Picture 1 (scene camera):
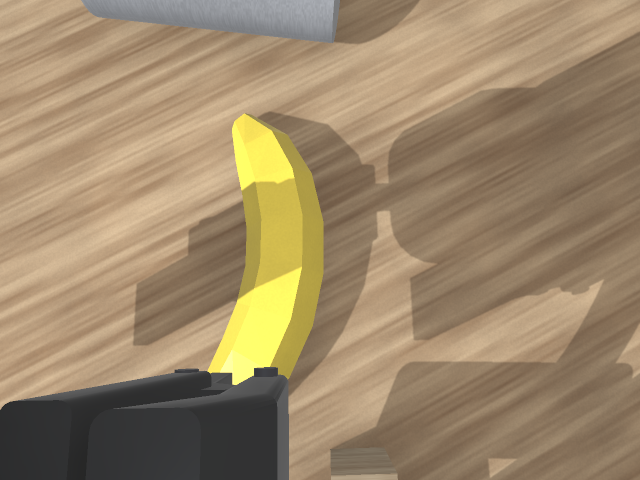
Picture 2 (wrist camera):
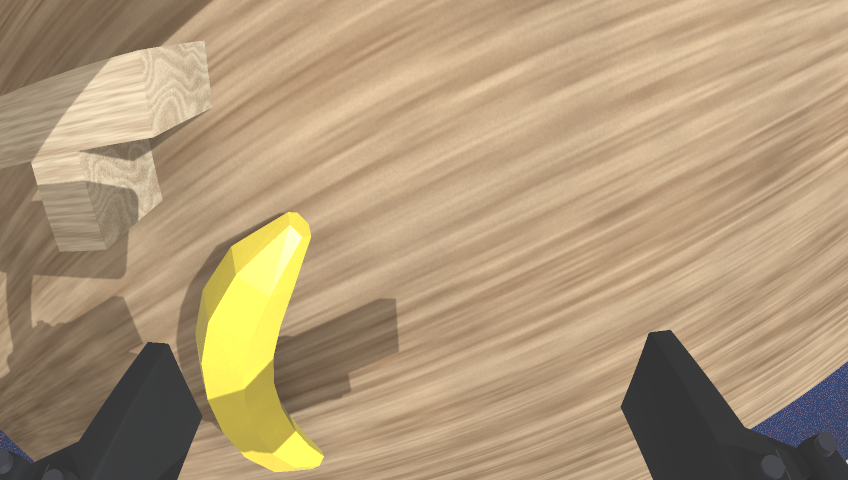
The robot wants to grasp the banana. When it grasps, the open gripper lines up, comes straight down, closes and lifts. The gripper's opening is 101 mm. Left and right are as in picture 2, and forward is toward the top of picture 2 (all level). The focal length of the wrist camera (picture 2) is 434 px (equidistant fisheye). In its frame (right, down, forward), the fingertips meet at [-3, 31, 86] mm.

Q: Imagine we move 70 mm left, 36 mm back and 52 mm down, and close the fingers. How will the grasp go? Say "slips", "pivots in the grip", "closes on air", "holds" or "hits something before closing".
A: holds
